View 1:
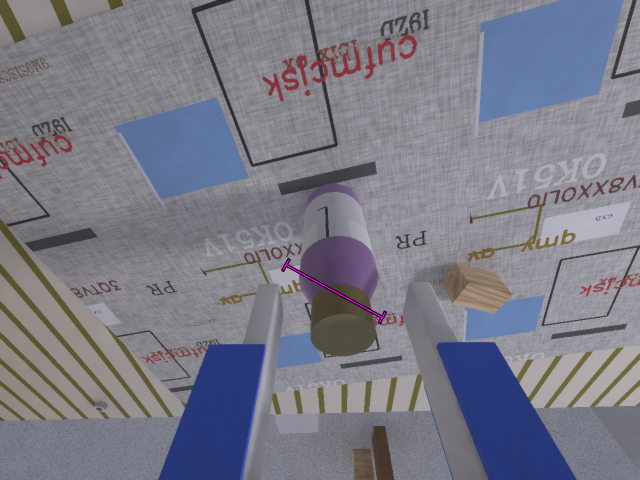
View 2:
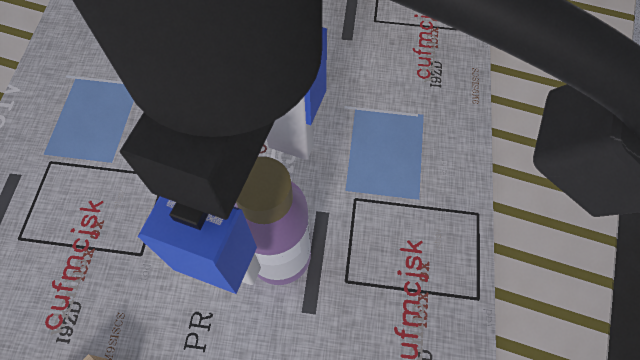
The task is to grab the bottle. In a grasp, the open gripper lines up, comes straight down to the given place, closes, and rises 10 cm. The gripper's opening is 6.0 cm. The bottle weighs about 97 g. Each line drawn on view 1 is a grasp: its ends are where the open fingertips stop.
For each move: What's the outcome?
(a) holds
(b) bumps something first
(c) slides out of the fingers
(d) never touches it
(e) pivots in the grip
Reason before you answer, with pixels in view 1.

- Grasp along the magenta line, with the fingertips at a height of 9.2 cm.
Open fingertips: [285, 264] and [382, 317]
Way in: clear.
The fingers overlap it by 2.4 cm from their tips.
Width at the pads: 3.0 cm
Once gripped, the pads press on it about 25° from head-on.
Weight: about 97 g
Center of mass: [335, 248], 0.1 cm horizontally from the middle of where it's gripped
The pads can hold that.
Answer: a
